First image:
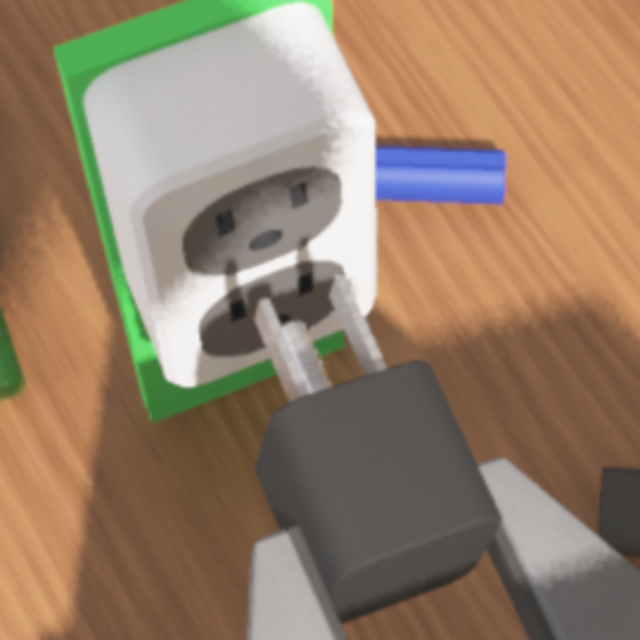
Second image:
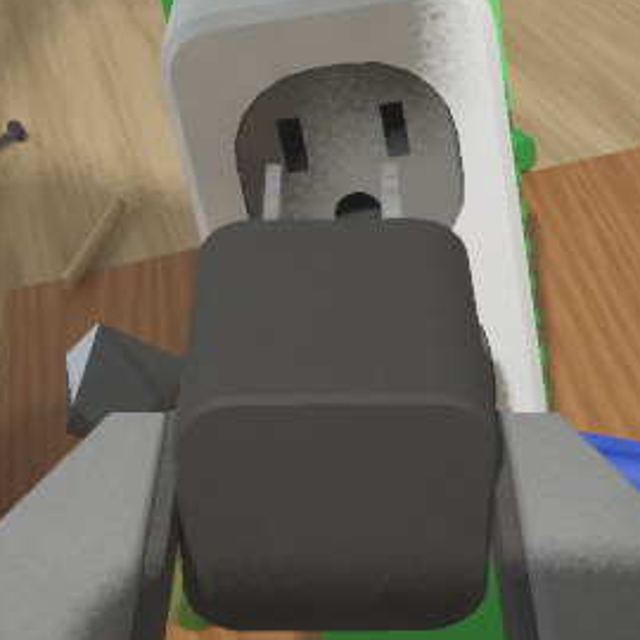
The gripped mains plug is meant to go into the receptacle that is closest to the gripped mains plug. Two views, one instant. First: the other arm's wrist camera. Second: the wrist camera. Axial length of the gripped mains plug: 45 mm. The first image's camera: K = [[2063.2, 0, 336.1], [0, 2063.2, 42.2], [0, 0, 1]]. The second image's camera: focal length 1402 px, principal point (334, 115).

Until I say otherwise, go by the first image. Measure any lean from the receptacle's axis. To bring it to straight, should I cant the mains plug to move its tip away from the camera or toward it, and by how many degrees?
Tip away from the camera, 2°
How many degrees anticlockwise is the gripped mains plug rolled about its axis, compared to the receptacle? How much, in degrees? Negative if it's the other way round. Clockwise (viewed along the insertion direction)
-10
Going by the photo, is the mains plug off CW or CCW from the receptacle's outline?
It's off 10° CW.
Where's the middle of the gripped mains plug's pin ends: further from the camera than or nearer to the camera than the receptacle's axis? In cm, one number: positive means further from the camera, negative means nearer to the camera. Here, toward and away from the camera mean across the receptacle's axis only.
-0.41
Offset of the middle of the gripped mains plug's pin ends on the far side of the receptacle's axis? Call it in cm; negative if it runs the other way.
-0.41
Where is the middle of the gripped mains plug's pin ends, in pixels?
(294, 310)
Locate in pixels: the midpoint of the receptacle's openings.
(263, 223)
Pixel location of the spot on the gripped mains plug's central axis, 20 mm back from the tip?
(343, 422)
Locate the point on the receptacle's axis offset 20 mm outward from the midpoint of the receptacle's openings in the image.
(310, 327)
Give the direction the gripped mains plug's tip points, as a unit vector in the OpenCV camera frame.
[-0.39, -0.79, 0.47]
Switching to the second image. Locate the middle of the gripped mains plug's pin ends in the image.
(331, 225)
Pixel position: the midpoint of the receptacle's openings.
(350, 173)
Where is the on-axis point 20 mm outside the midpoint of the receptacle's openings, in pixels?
(353, 261)
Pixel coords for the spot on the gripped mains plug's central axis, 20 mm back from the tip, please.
(333, 336)
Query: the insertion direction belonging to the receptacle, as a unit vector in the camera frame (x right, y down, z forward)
[0.00, -0.46, 0.89]
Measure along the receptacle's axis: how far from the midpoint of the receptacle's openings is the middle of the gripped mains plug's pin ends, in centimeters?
1.78 cm
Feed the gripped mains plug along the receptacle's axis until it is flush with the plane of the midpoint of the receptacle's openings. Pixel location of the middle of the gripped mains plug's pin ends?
(331, 148)
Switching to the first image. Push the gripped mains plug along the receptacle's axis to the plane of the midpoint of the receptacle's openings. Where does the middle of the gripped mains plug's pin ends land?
(252, 216)
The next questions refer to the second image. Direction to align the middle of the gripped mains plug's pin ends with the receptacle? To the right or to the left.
Right
